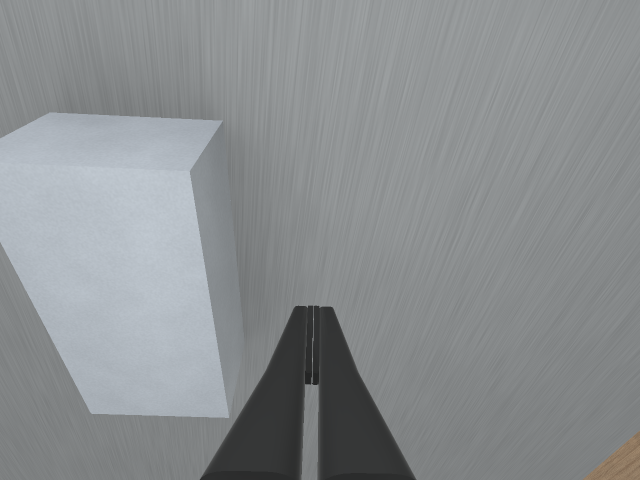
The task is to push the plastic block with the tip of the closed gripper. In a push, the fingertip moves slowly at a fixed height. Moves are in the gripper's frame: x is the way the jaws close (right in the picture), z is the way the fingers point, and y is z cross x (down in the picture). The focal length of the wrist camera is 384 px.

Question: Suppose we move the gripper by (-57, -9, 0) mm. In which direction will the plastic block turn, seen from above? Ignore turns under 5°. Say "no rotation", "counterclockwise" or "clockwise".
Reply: no rotation

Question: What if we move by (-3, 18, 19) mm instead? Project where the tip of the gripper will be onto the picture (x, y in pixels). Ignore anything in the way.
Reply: (307, 308)

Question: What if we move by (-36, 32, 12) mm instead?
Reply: (230, 341)

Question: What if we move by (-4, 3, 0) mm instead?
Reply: (302, 316)
